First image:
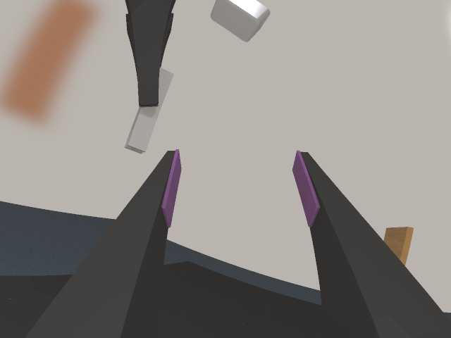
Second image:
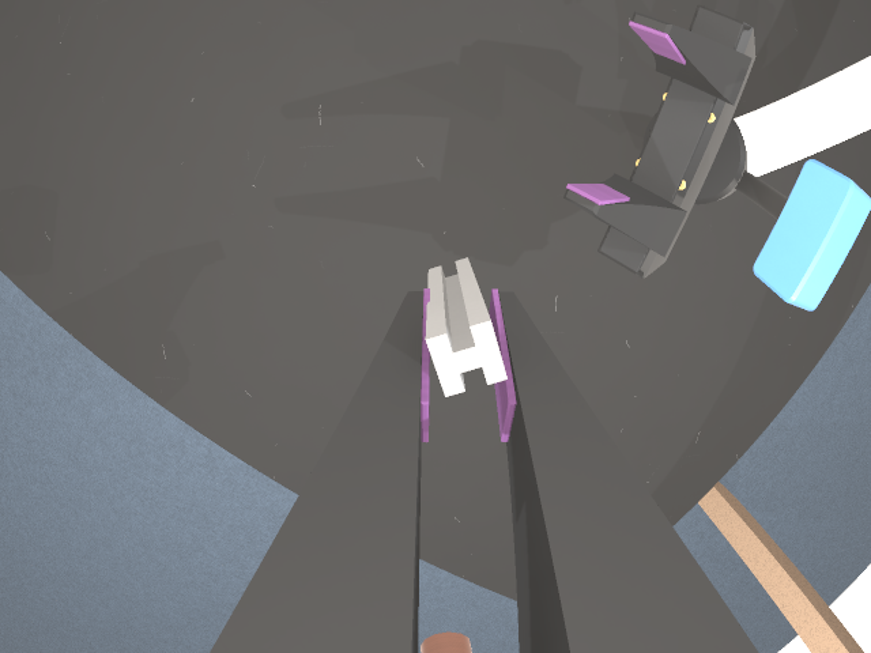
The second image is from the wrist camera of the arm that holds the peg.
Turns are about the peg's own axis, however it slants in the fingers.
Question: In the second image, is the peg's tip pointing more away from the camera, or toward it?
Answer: Away
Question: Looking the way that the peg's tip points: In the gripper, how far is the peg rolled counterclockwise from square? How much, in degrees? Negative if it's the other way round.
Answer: 18
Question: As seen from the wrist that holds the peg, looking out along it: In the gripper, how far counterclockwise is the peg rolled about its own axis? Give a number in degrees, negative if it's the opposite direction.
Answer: 18
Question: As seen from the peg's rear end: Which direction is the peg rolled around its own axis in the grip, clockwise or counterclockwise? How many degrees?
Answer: Counterclockwise, 18 degrees
